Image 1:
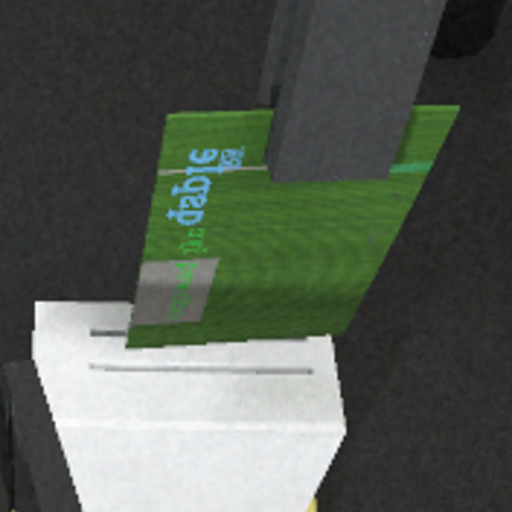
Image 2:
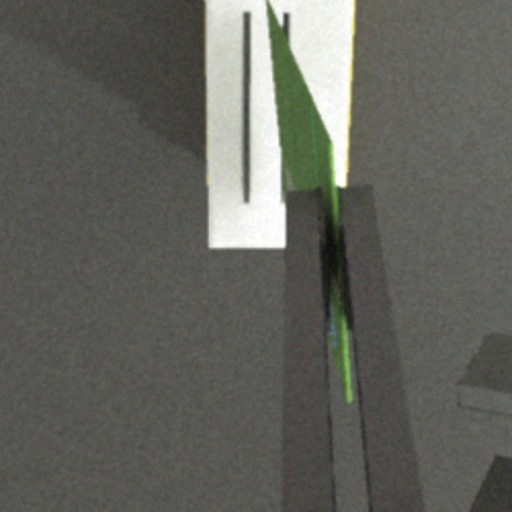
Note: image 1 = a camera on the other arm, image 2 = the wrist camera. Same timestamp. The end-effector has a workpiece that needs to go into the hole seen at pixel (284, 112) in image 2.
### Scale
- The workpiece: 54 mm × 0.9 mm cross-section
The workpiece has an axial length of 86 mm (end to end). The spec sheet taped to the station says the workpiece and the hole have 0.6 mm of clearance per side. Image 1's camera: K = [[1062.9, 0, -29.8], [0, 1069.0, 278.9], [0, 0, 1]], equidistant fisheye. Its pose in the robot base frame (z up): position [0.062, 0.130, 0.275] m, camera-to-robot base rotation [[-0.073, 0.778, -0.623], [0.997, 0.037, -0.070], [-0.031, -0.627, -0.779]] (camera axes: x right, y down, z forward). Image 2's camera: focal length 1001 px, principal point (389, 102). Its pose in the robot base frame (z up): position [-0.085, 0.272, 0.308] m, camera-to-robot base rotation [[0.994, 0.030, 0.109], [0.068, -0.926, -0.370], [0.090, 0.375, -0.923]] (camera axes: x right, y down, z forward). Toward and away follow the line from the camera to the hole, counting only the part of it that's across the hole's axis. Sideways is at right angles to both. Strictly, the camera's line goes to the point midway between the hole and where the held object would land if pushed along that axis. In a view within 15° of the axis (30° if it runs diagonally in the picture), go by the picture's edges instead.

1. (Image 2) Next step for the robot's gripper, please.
Tilt the workpiece's rear end 8 degrees to the left, pivoting on its leading end. Twist it 6 degrees clockwise, as seen from its rear end. Shift the workpiece 2.2 mm to the right and 7.0 mm away from the viewer. Then slide it straight in.
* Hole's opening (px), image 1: (203, 368)
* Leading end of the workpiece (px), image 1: (236, 341)
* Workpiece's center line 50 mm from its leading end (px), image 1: (279, 225)
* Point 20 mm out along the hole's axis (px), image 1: (215, 318)
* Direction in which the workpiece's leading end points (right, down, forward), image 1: [0.04, 0.51, 0.86]
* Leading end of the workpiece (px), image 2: (276, 99)
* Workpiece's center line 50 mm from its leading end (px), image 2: (308, 188)
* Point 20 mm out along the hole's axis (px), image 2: (283, 143)
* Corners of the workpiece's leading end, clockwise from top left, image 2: (265, 3), (269, 3), (286, 188), (282, 189)
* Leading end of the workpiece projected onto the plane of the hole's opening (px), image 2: (276, 87)
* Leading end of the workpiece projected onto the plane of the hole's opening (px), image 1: (230, 361)

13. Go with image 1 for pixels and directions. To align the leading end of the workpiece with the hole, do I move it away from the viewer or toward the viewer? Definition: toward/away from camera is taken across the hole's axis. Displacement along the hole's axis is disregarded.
Toward

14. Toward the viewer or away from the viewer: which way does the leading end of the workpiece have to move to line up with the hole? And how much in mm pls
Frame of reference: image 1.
Toward, 4.1 mm
